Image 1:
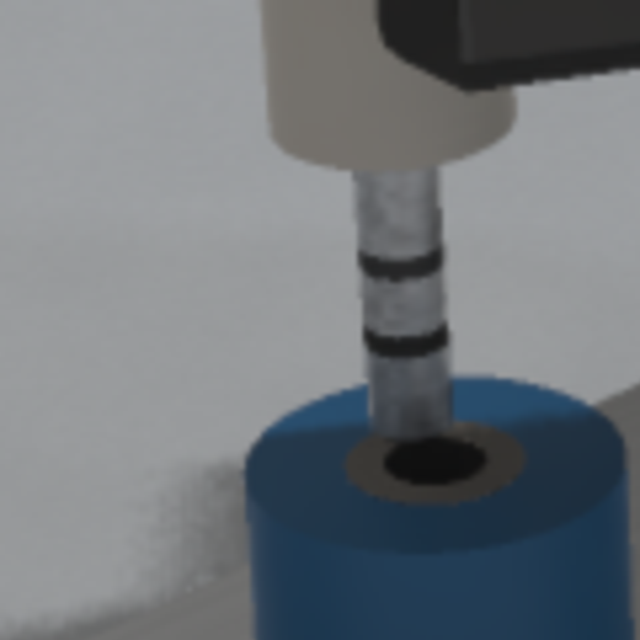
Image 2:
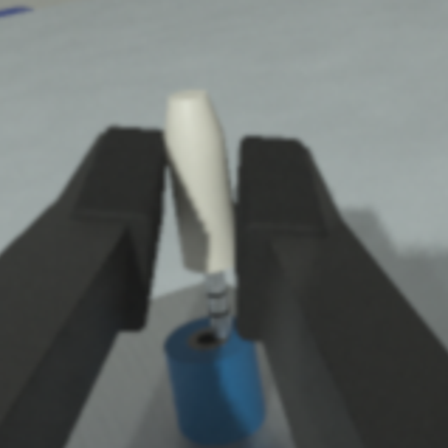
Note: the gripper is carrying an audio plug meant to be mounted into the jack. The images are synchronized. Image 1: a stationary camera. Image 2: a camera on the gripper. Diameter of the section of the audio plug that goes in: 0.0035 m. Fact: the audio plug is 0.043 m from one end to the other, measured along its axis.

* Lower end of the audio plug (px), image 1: (412, 432)
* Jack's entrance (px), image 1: (435, 462)
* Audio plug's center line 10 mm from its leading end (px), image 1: (398, 211)
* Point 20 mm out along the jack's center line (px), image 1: (412, 14)
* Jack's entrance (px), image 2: (208, 338)
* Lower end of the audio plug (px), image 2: (222, 335)
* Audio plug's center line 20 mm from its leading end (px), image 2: (206, 226)
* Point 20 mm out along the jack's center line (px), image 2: (189, 230)
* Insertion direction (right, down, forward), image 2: [0.17, 0.97, 0.16]
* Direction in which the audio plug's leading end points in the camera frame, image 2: [0.14, 0.98, 0.17]
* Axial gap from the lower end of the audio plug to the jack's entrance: 0.2 mm
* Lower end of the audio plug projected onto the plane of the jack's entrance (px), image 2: (222, 336)
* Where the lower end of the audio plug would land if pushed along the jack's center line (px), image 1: (412, 436)
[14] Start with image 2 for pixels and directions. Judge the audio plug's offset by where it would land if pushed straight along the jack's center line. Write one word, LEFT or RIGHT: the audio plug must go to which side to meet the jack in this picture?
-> LEFT
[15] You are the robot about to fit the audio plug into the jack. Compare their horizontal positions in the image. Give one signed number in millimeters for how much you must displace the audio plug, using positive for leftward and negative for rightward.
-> +2.5 mm
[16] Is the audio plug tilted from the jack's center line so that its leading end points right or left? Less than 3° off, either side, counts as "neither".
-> neither
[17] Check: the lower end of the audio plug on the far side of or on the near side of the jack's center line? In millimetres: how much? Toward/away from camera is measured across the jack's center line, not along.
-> 0.2 mm to the near side
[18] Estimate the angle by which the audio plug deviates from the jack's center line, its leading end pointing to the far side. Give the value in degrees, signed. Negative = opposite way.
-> 0
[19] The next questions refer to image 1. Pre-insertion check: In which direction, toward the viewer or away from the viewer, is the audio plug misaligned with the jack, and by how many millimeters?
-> Away from the viewer, 2.4 mm
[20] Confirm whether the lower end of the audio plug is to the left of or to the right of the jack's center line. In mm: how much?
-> 0.9 mm left
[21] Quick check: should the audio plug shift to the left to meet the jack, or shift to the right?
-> It should shift to the right.
